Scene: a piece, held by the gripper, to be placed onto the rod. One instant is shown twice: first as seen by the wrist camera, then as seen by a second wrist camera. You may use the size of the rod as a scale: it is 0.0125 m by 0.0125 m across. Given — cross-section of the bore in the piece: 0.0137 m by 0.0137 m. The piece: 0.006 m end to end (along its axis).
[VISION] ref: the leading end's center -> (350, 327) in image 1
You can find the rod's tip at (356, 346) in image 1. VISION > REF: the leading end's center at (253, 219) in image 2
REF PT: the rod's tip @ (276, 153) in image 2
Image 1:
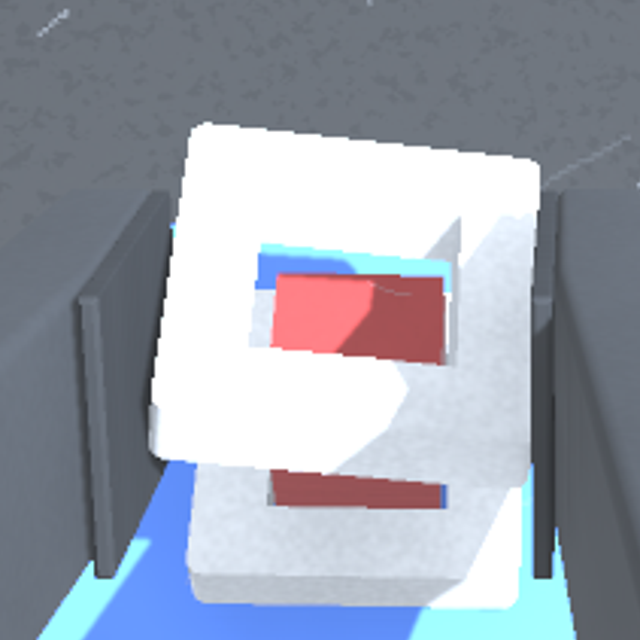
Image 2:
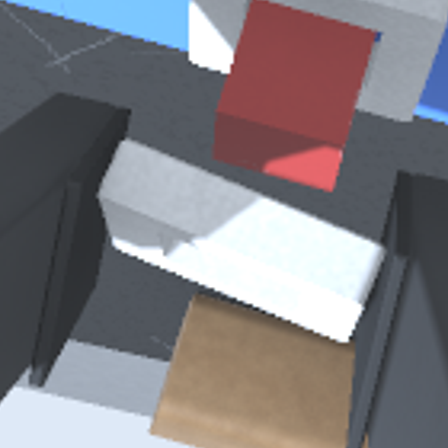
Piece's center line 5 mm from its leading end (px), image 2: (232, 268)
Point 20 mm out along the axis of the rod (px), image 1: (345, 191)
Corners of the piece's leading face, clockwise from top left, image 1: (189, 175), (528, 211), (527, 494), (146, 460)
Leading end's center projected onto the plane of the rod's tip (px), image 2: (277, 139)
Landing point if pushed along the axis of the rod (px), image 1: (354, 387)
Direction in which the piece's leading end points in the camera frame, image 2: [0.37, -0.88, 0.30]
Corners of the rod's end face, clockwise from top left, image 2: (215, 111), (344, 146), (332, 192), (212, 159)
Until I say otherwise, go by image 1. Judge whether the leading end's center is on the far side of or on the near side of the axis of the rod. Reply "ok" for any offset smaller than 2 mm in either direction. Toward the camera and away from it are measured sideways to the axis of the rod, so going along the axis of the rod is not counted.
Near side
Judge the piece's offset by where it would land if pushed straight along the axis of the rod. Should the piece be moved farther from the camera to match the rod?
Yes
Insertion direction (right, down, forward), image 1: [-0.05, 0.59, 0.81]
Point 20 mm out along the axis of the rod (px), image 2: (218, 346)
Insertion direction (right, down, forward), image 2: [0.23, -0.88, 0.42]
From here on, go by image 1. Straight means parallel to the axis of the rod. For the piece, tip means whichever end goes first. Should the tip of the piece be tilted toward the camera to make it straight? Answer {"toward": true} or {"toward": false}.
{"toward": false}
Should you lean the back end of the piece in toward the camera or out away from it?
toward
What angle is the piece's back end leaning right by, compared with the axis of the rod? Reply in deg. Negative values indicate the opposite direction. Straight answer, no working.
8.2
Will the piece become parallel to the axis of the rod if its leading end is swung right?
Yes
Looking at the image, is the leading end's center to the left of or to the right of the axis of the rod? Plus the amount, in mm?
0.3 mm left
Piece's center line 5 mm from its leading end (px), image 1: (357, 281)
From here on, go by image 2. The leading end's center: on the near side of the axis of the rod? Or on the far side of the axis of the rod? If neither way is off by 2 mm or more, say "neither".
Near side
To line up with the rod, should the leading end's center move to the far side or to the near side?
Far side
